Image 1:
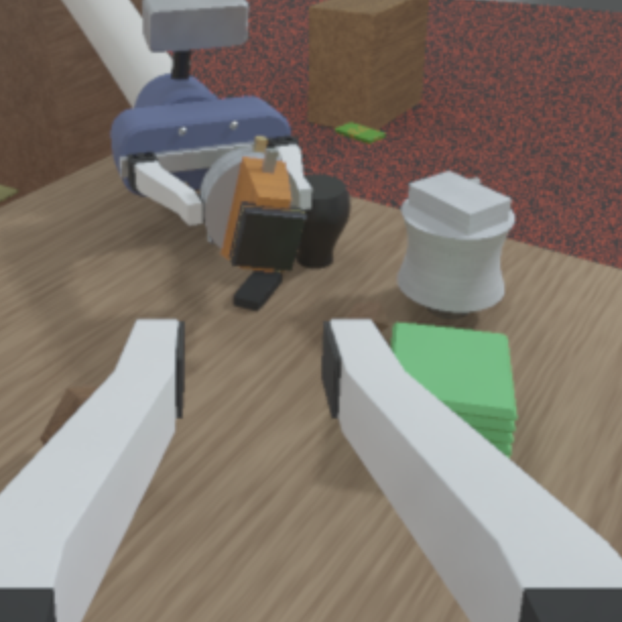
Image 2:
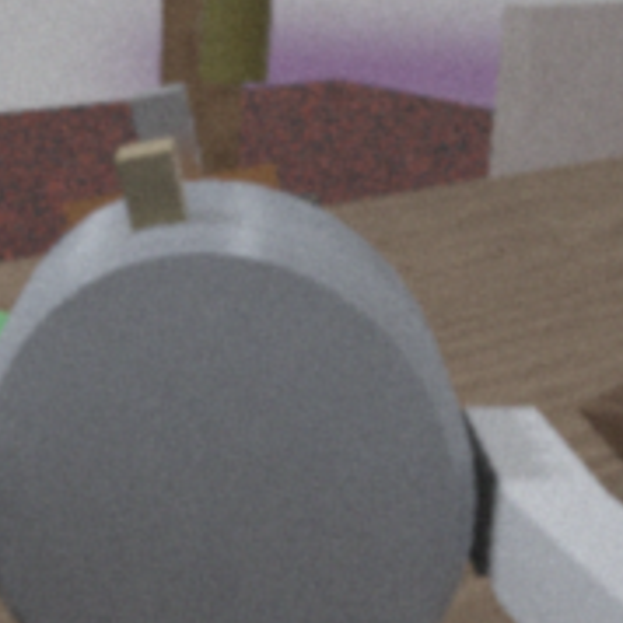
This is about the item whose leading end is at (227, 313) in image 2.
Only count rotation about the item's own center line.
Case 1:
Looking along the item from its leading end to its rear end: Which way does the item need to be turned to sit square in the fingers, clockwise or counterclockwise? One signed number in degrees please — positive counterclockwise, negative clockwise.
12
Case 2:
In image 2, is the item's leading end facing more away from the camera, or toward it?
Away
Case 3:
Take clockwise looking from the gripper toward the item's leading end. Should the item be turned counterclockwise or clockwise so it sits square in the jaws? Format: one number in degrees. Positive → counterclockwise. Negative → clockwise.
-12
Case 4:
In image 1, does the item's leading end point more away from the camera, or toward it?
Toward
